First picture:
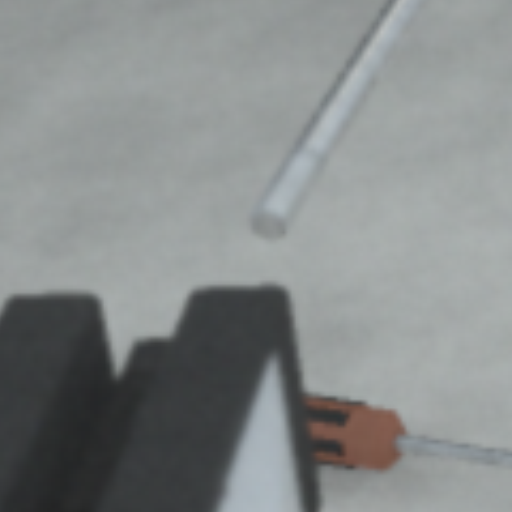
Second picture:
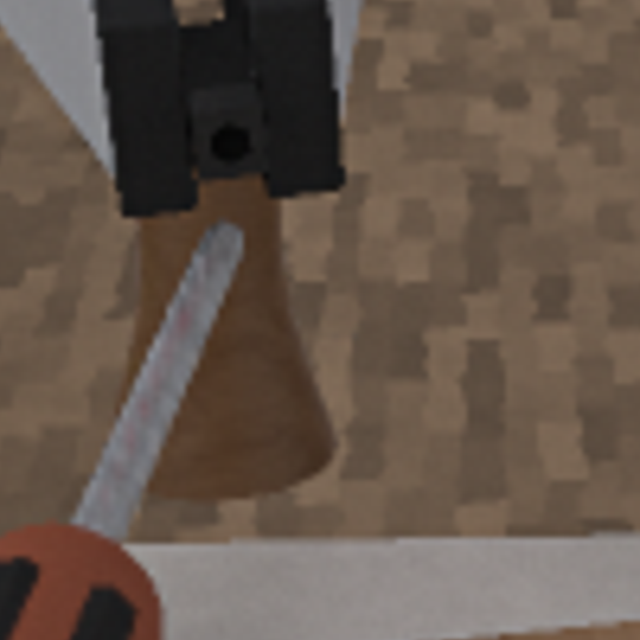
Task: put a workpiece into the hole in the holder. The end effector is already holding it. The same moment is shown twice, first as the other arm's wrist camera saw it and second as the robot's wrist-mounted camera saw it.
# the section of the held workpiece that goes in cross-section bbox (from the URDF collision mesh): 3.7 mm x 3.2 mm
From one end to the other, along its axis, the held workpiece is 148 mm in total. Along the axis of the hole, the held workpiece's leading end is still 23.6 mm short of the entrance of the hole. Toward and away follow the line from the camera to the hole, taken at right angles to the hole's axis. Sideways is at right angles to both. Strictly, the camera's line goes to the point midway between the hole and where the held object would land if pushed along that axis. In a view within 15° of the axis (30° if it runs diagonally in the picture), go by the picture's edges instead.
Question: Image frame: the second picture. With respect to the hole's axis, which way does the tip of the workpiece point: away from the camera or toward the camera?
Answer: Away
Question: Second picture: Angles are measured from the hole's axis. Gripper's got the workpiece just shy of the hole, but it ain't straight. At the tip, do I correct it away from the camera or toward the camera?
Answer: Toward
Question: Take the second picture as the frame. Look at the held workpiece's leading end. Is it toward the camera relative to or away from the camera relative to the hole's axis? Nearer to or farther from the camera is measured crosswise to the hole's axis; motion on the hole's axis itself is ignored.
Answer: Toward
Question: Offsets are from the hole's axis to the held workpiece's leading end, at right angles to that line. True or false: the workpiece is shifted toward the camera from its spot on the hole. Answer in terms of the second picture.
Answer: True
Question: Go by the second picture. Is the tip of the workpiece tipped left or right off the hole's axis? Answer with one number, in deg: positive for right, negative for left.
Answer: +11
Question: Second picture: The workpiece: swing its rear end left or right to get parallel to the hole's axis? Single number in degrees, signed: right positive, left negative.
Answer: +11
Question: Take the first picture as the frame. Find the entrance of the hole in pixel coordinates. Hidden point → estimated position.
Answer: (182, 376)
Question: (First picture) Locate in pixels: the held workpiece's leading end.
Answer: (266, 226)
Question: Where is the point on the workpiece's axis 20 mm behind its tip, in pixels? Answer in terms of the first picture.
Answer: (341, 106)
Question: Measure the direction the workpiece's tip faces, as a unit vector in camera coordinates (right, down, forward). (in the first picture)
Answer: [-0.21, 0.57, -0.79]
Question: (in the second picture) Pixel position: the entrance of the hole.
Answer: (230, 143)
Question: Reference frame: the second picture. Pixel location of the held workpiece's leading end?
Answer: (224, 239)
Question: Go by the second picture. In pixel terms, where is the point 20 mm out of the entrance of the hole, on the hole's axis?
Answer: (252, 230)
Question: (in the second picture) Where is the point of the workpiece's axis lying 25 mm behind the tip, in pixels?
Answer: (183, 334)
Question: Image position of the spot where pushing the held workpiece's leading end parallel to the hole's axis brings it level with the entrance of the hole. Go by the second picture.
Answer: (200, 136)
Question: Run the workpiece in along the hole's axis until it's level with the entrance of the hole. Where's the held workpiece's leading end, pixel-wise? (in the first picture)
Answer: (214, 362)
